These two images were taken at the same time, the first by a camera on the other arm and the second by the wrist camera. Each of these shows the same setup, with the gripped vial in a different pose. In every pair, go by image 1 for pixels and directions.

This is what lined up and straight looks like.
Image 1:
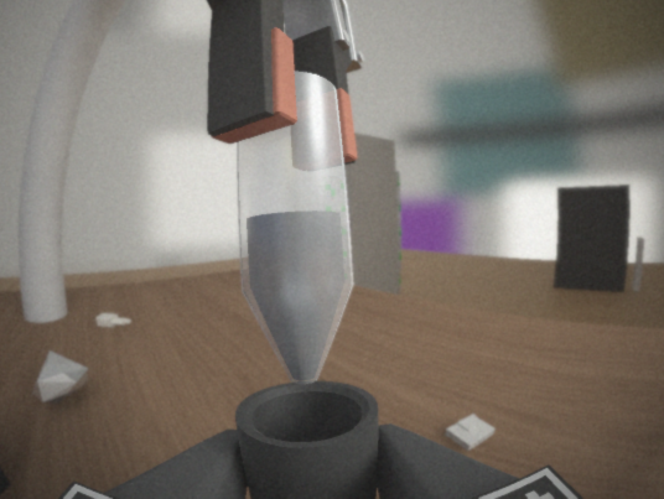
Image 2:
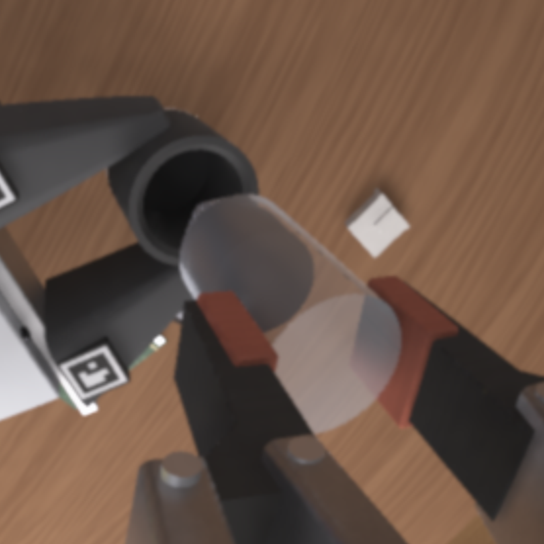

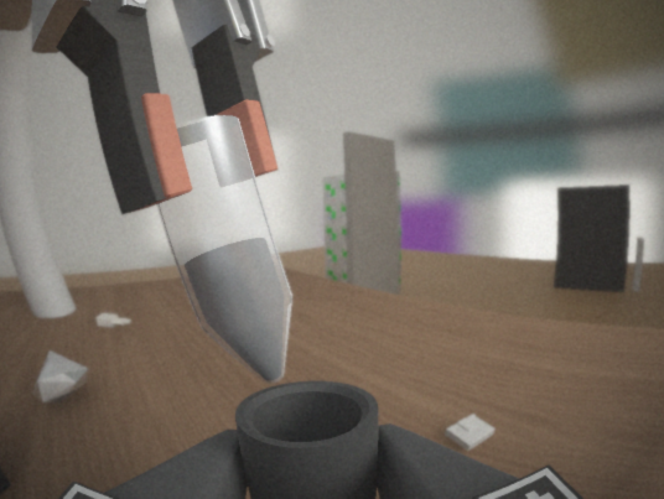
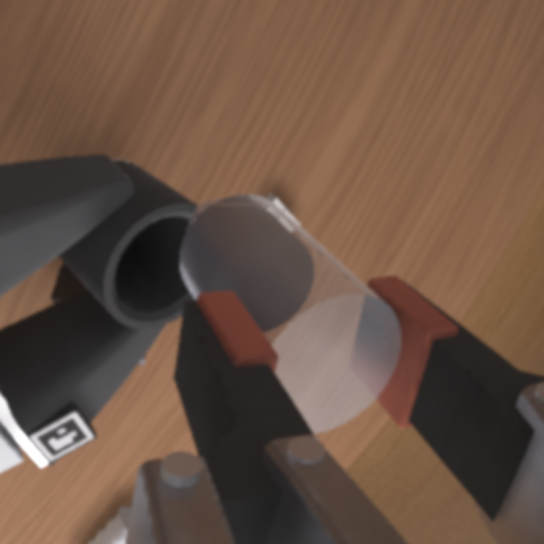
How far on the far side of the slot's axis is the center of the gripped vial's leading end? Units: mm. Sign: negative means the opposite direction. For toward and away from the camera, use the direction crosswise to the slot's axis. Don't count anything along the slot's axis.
16
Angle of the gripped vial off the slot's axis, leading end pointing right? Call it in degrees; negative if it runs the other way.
14
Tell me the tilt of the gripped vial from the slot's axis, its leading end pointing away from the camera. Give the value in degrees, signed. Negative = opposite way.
13
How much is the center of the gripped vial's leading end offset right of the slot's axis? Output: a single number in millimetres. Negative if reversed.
-8
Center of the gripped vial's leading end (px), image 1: [273, 376]

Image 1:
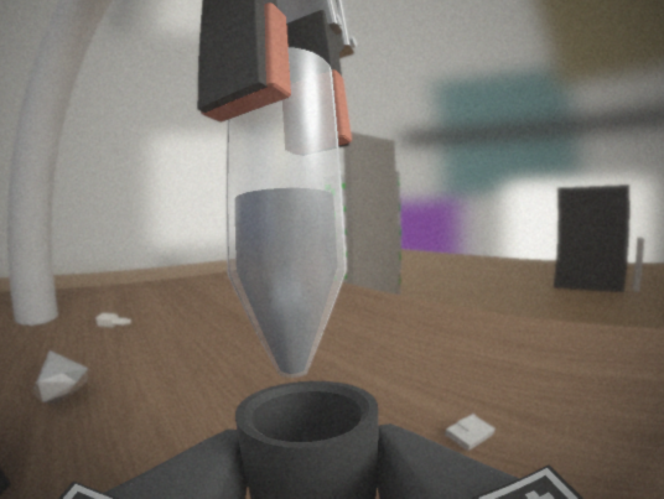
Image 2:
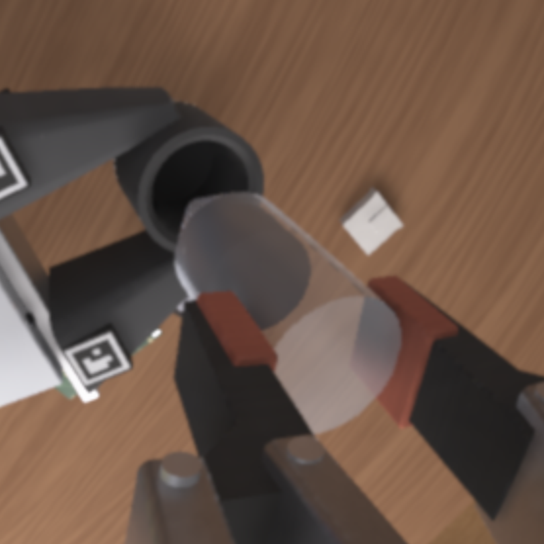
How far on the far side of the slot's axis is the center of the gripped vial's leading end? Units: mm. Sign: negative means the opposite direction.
-5
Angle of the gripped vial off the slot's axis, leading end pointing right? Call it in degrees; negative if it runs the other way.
-1
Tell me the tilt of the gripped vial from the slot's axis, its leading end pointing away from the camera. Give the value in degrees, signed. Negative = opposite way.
-1
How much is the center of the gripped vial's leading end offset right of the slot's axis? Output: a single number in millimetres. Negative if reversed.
-3
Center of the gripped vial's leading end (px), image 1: [292, 372]

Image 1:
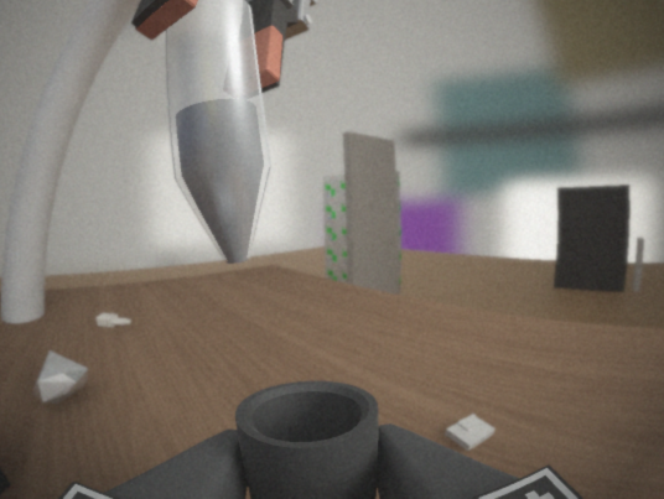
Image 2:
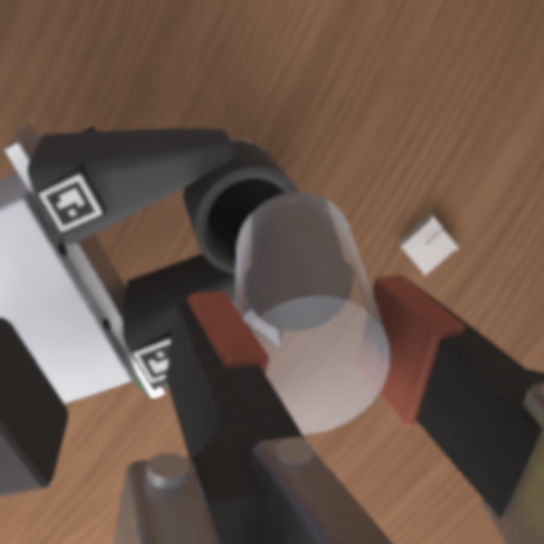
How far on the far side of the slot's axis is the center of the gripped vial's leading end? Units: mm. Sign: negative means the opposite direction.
11
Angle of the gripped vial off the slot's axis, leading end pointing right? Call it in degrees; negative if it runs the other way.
7
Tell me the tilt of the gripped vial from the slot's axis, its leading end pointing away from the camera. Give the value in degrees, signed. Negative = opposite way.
10
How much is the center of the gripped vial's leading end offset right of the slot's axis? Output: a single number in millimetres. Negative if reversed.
-15
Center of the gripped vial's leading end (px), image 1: [237, 260]
